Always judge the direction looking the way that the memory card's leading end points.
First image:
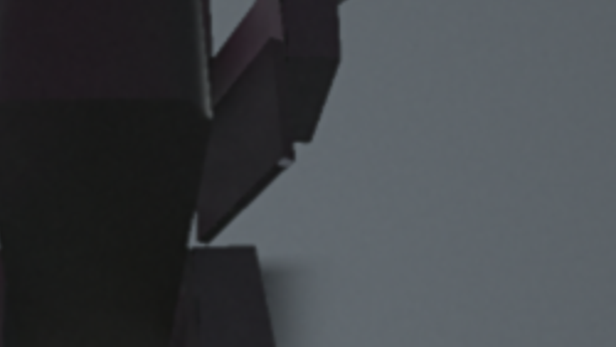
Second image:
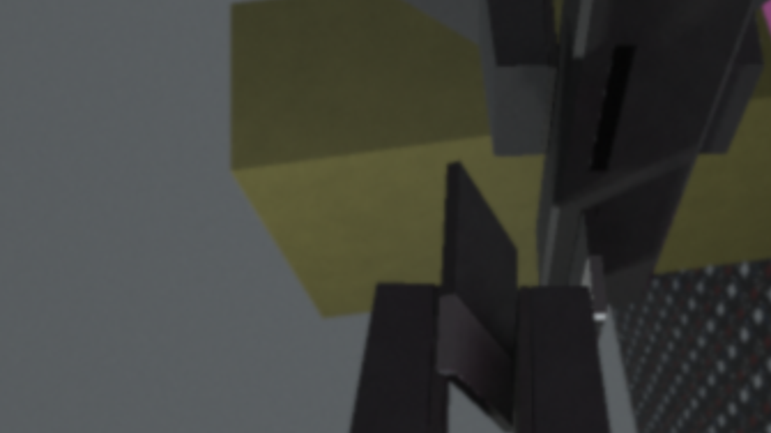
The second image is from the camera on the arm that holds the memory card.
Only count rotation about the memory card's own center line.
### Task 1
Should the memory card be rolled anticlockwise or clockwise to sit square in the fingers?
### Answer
clockwise
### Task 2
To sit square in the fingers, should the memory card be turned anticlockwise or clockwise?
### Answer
clockwise
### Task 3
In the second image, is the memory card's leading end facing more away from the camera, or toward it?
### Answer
away
